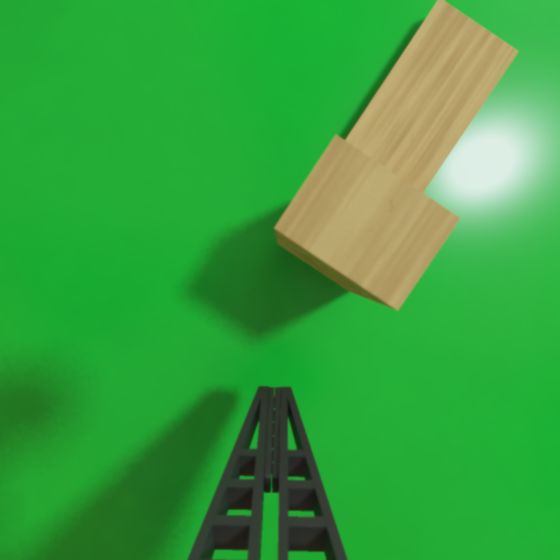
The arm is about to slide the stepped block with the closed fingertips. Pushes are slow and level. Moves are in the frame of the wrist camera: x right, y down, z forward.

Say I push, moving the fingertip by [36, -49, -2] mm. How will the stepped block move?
It slides, and turns counterclockwise by about 10° (seen from above).

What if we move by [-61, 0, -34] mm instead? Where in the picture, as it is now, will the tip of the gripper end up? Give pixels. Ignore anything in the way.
[52, 430]
